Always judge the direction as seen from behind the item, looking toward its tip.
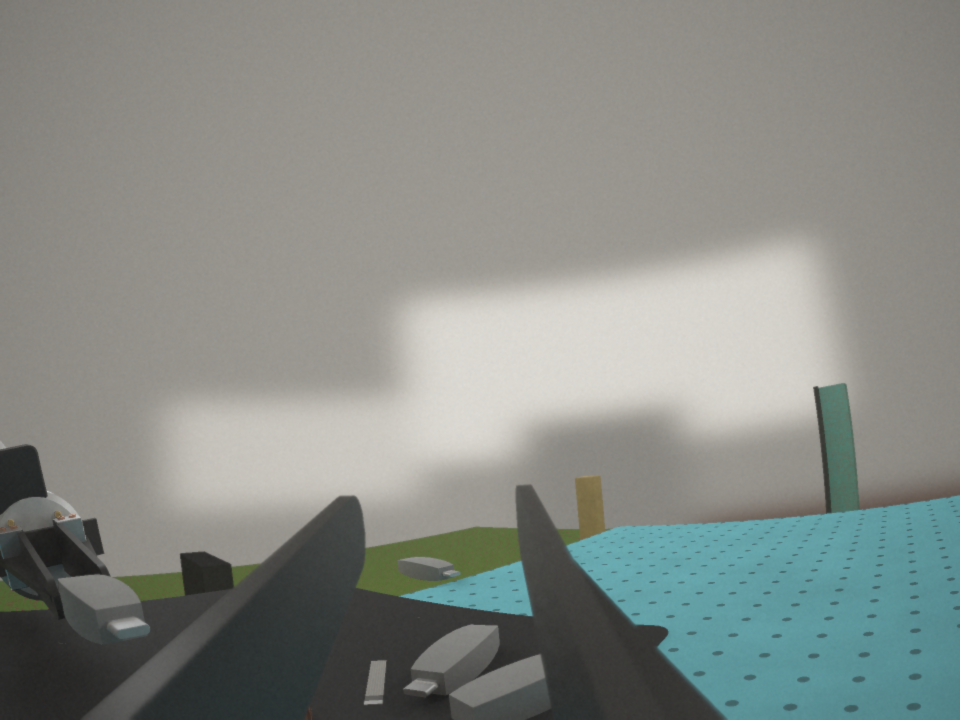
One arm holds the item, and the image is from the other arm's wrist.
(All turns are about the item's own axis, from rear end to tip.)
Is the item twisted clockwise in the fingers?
no
